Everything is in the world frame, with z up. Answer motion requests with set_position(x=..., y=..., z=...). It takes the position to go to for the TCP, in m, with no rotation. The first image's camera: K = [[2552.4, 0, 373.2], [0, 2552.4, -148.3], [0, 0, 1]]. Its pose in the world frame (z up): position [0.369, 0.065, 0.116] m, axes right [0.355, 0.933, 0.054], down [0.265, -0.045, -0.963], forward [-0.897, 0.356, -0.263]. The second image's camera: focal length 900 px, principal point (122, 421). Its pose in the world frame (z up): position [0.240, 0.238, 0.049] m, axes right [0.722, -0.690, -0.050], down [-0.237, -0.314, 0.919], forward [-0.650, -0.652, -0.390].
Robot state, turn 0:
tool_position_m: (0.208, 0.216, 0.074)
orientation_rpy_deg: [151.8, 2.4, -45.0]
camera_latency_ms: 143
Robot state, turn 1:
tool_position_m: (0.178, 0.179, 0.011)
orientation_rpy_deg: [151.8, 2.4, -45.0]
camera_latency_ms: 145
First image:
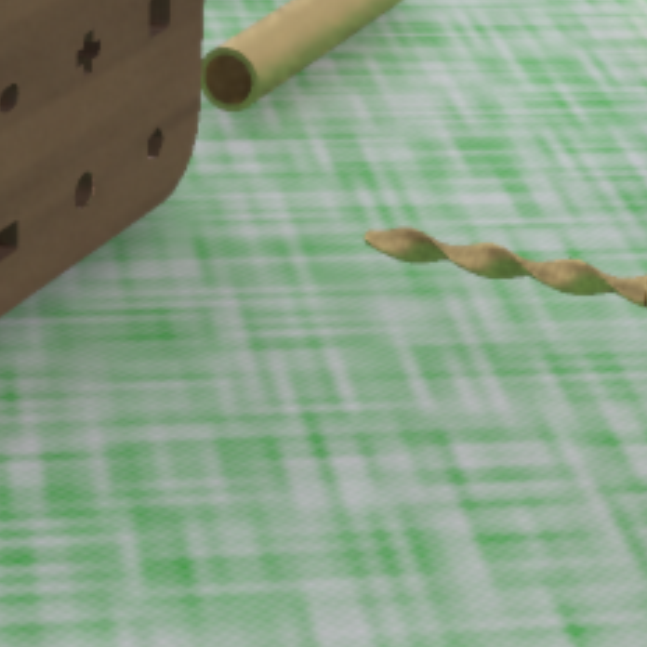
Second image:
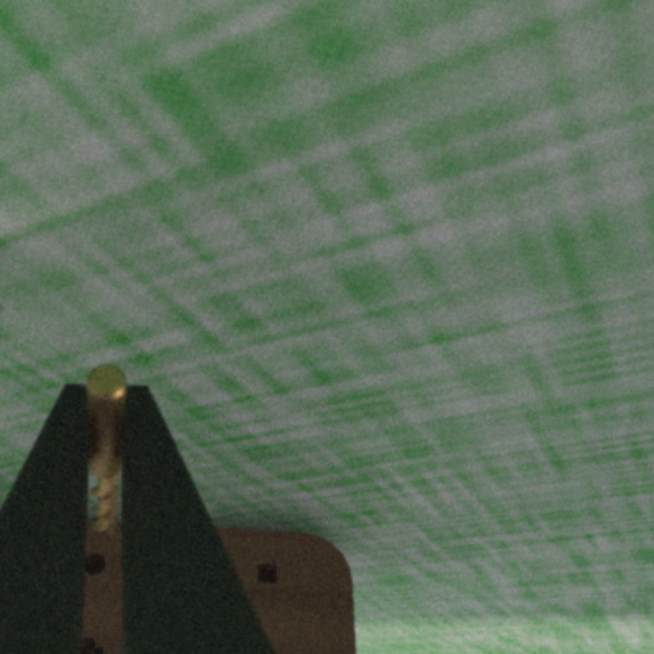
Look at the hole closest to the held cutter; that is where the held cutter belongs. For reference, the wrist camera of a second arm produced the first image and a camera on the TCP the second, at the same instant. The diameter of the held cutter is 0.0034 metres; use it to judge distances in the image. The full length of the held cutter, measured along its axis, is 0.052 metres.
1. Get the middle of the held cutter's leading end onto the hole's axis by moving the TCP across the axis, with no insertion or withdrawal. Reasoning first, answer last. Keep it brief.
Now at (0.178, 0.179, 0.011)
Move by (-0.001, 0.001, -0.003)
x: 0.178 - 0.001 = 0.177
y: 0.179 + 0.001 = 0.180
z: 0.011 - 0.003 = 0.008
So: set_position(x=0.177, y=0.180, z=0.008)
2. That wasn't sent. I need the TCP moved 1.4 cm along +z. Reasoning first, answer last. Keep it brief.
Now at (0.178, 0.179, 0.011)
Move by (0.000, 0.000, 0.014)
x: 0.178 + 0.000 = 0.178
y: 0.179 + 0.000 = 0.179
z: 0.011 + 0.014 = 0.025
So: set_position(x=0.178, y=0.179, z=0.025)
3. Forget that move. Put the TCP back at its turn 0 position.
set_position(x=0.208, y=0.216, z=0.074)
